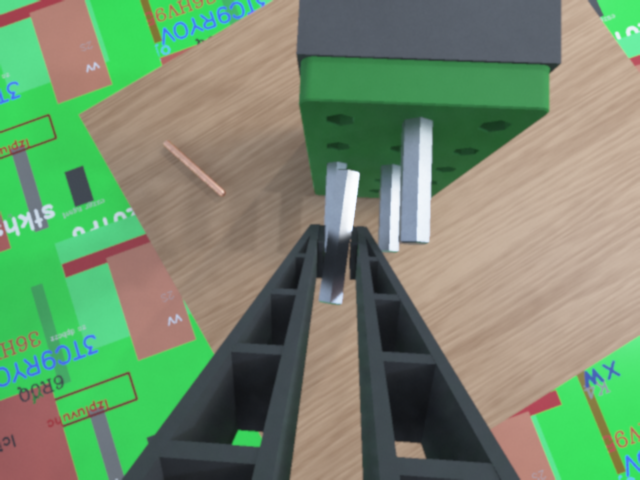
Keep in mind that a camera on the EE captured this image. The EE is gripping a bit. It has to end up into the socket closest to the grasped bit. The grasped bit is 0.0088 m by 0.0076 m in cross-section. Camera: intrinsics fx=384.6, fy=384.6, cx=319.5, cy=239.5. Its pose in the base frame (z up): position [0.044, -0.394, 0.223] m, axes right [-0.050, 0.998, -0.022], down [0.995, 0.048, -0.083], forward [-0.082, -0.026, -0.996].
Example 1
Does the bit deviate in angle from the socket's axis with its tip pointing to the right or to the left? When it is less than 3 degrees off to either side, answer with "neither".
Right

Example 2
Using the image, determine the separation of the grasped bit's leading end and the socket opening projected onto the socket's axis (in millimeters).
9 mm

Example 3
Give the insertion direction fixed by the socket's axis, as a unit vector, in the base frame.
[-1.00, 0.00, 0.00]

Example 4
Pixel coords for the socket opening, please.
[338, 146]

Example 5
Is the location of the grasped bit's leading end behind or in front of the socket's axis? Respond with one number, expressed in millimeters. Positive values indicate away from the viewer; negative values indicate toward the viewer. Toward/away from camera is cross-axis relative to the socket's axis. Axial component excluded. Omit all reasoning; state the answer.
0

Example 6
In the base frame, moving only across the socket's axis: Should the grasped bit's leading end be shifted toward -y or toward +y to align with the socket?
-y

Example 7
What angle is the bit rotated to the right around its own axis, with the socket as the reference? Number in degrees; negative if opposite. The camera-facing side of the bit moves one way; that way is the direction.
-1.1

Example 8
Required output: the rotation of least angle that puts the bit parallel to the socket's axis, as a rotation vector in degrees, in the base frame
[0, 0, 5]

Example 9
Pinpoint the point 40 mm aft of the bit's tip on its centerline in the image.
[331, 288]

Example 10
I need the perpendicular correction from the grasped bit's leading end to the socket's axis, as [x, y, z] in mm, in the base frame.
[0.0, -3.7, -0.6]

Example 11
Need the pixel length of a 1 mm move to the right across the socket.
2.9

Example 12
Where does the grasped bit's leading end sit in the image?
[347, 171]

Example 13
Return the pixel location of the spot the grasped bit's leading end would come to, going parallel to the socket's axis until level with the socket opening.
[349, 146]
